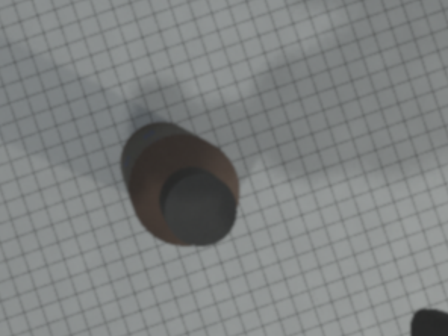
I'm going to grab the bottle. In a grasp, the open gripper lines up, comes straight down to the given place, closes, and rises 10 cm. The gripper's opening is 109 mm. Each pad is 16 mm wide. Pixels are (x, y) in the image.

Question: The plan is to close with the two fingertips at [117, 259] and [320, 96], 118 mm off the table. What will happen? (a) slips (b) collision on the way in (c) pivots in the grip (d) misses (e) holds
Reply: e
